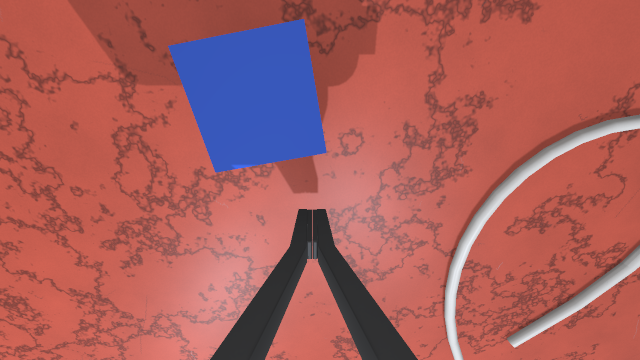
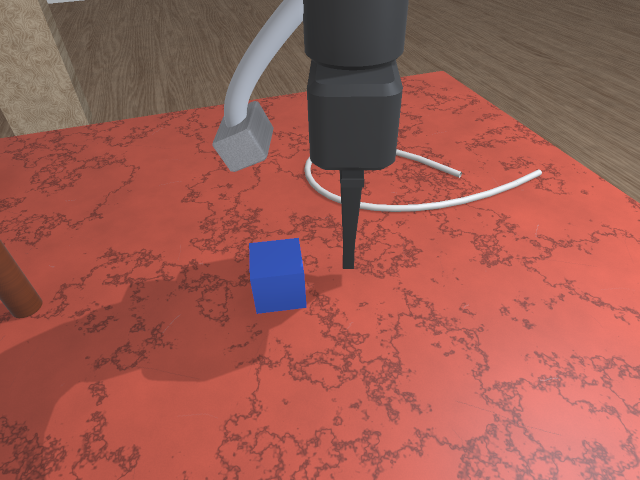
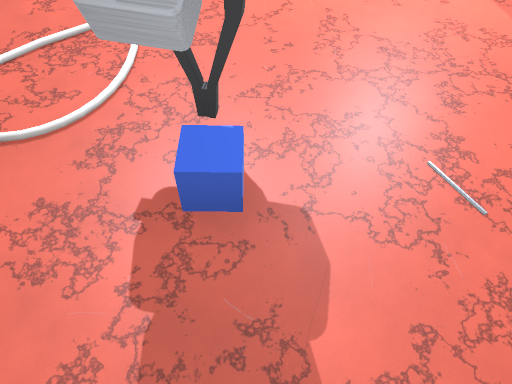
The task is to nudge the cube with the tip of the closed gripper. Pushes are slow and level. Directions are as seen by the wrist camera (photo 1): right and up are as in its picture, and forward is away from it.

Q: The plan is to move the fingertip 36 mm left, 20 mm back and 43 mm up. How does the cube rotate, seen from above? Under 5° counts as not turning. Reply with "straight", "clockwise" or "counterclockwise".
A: clockwise

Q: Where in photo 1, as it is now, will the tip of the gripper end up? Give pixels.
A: (223, 119)

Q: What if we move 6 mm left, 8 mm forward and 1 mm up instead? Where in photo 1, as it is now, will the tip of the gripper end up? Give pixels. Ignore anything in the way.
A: (301, 213)

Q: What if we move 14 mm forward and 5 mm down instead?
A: (313, 222)

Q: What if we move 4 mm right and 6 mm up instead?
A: (319, 205)
